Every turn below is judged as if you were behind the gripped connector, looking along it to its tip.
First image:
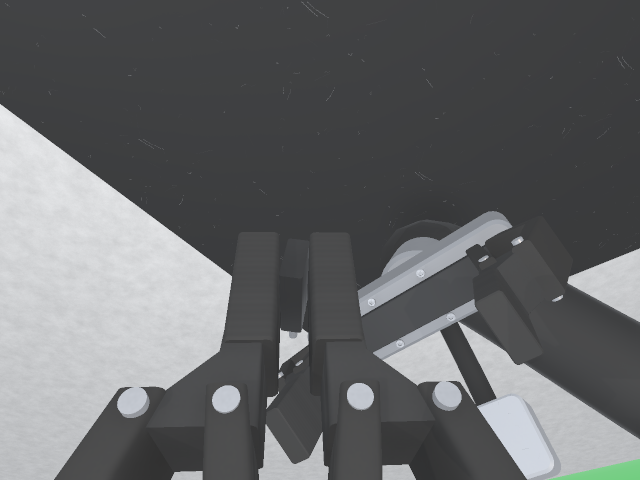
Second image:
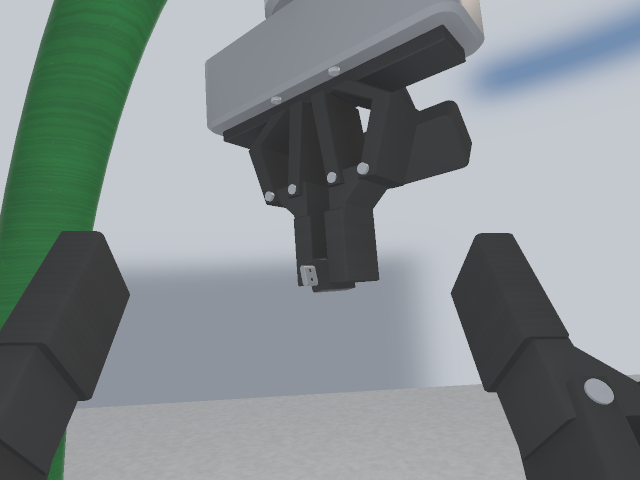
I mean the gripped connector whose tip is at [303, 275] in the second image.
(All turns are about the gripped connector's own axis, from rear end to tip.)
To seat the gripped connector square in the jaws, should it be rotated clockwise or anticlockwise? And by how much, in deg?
anticlockwise, 10°
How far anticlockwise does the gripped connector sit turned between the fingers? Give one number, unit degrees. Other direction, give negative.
-10
